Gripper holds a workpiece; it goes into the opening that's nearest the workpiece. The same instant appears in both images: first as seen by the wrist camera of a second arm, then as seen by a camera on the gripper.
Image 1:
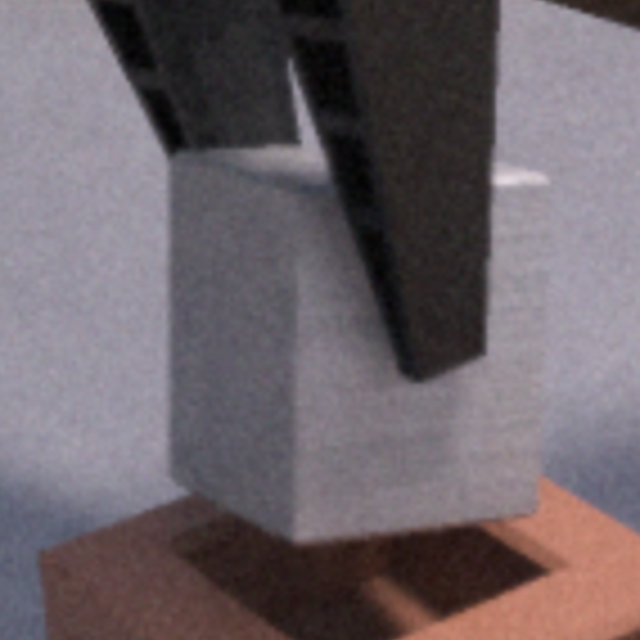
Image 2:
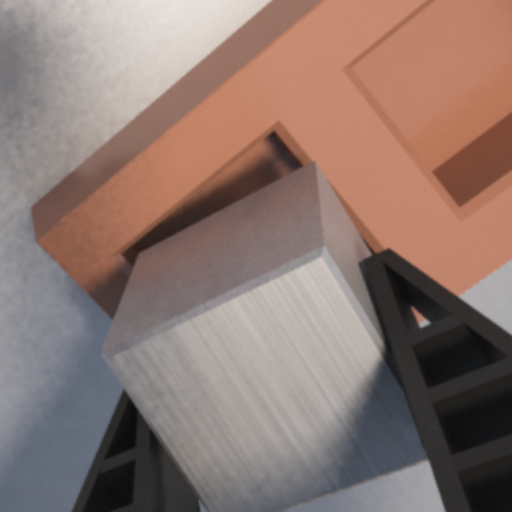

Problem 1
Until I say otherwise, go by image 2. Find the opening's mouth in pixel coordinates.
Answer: (254, 261)
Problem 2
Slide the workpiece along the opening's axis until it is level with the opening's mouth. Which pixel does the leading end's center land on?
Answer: (260, 267)
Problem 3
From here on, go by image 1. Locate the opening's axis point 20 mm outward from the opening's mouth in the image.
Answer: (357, 410)
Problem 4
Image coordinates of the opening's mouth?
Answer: (363, 553)
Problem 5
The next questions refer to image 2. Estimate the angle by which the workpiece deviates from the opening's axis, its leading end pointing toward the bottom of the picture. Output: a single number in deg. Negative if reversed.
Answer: 1.0
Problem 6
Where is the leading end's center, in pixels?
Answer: (272, 286)
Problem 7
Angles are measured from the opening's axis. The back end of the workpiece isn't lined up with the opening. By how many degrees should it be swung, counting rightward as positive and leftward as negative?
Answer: +16.4°
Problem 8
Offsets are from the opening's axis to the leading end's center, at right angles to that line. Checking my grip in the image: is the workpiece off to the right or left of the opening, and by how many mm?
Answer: Right, 1.1 mm
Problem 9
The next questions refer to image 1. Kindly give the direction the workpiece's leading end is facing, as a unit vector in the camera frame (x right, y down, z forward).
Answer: [-0.03, 0.95, 0.30]
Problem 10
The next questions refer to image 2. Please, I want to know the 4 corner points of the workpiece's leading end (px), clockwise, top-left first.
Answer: (146, 253), (312, 166), (405, 320), (236, 392)
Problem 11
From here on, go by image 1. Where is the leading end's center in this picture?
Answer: (351, 502)
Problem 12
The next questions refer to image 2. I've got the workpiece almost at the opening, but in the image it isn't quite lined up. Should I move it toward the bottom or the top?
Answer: top
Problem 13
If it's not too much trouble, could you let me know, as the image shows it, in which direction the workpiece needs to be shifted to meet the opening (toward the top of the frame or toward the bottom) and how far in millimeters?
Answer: Toward the top of the frame, 1.1 mm
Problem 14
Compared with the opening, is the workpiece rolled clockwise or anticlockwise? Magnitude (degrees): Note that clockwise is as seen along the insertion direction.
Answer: Clockwise, 7.3°
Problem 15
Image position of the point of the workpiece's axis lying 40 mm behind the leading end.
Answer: (268, 401)
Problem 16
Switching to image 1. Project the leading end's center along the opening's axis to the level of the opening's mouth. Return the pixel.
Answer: (353, 557)
